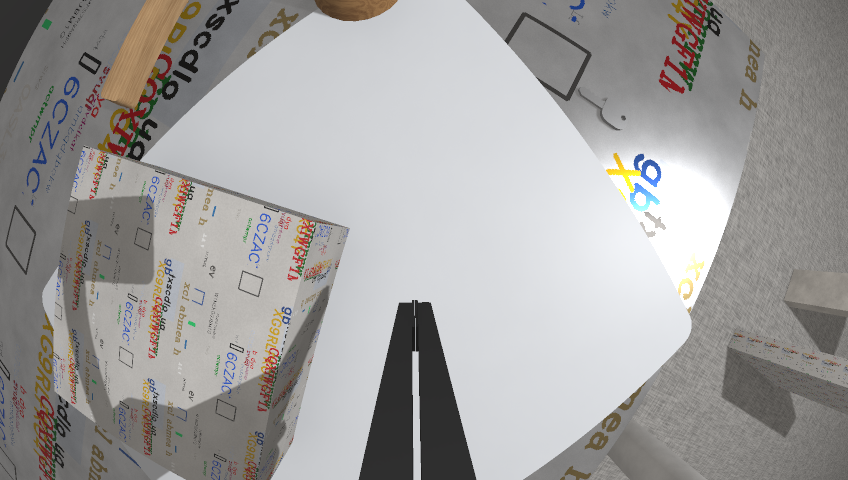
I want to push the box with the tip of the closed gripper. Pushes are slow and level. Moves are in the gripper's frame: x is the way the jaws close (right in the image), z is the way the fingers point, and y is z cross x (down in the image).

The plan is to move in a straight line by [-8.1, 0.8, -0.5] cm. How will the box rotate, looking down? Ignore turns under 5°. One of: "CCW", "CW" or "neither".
neither

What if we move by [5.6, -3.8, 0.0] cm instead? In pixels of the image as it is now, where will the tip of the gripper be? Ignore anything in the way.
[561, 234]

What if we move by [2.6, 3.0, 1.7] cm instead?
[467, 334]

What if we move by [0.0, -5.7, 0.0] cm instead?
[413, 185]

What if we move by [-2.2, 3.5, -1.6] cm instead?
[367, 391]

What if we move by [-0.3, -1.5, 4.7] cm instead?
[409, 228]

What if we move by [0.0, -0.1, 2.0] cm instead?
[414, 282]

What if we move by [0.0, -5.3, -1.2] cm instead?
[414, 212]

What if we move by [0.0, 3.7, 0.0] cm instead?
[415, 368]
